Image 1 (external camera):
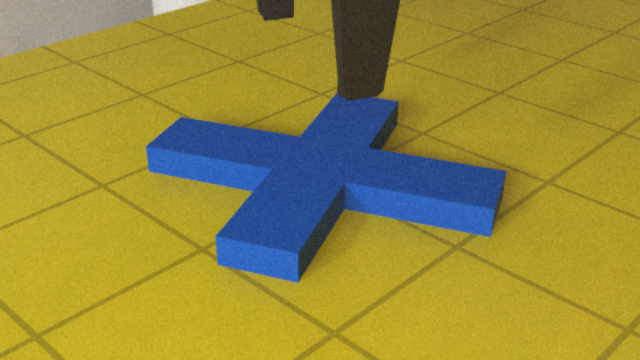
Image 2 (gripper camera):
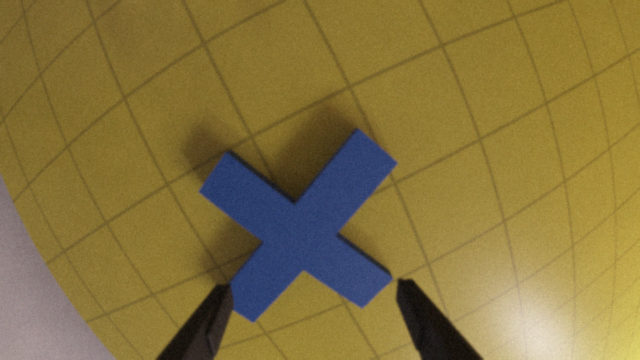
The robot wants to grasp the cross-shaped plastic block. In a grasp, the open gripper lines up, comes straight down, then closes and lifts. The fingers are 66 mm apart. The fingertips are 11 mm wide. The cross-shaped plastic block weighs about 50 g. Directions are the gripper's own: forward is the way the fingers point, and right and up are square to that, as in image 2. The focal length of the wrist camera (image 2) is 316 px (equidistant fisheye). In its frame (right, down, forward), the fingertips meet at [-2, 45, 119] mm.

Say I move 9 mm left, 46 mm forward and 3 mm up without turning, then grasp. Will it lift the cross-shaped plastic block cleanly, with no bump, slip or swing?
Yes
